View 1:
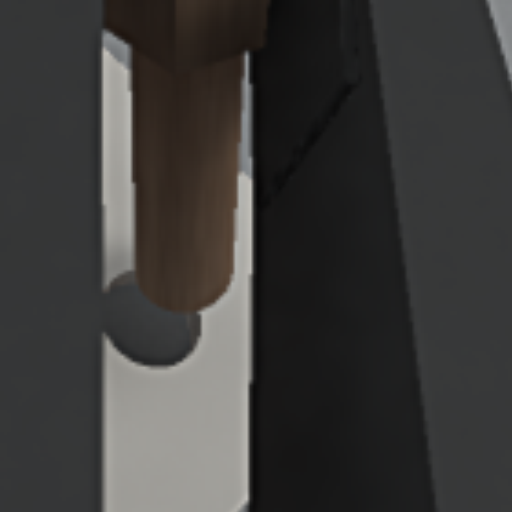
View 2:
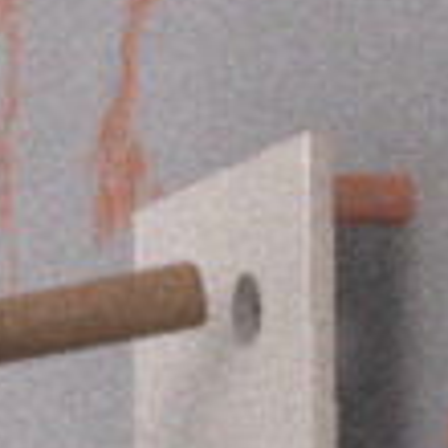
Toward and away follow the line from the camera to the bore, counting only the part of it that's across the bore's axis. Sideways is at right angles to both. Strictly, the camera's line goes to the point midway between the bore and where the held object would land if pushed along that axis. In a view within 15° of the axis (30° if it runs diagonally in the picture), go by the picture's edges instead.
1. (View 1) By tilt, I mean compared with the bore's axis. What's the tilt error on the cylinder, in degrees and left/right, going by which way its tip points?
15.8° right
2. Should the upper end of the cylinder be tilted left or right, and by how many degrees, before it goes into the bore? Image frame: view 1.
Right, 15.8 degrees
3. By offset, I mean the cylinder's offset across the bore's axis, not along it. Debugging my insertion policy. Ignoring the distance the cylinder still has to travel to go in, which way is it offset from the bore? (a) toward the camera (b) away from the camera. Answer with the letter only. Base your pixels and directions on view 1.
b
